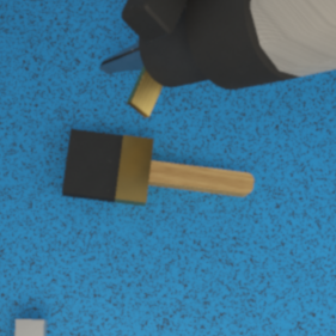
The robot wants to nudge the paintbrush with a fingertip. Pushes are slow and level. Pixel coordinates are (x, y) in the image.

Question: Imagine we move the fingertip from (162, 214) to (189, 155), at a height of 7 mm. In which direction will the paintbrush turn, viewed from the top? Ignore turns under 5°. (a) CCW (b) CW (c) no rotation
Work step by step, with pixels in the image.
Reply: In the image, it goes mostly up.
The center of mass is at (139, 171).
The push's line passes right of the center of mass.
Pushing up, right of the center of mass, turns it counterclockwise.
Answer: a
